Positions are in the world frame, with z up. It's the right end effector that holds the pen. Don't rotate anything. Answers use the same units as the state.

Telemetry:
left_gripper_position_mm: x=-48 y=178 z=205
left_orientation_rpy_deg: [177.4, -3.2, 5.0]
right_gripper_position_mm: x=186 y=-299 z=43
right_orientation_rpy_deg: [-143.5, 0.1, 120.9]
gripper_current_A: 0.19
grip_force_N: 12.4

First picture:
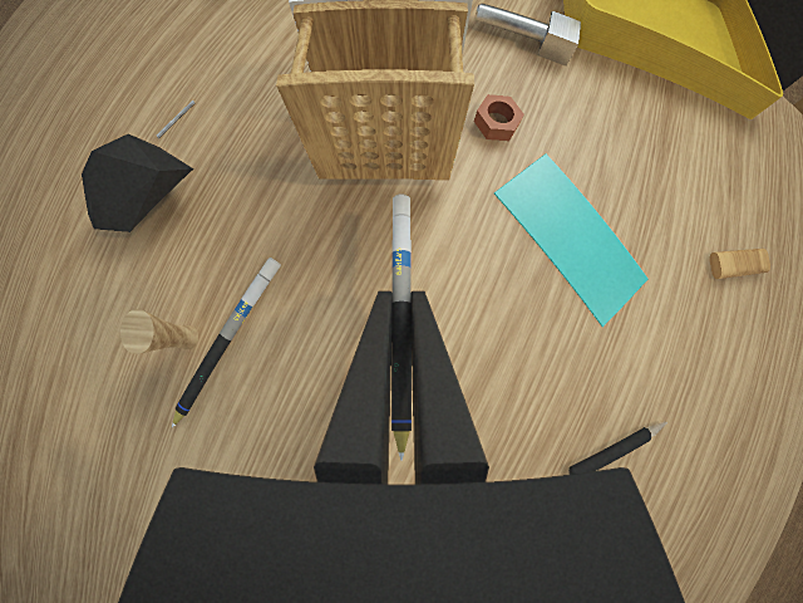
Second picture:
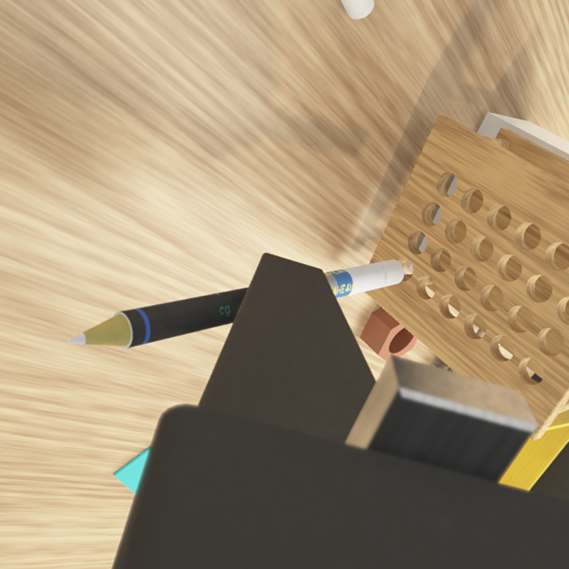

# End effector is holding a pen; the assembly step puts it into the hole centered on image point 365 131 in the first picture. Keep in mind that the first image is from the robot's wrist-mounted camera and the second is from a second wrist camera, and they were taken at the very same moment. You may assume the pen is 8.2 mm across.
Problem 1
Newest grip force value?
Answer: 12.4 N
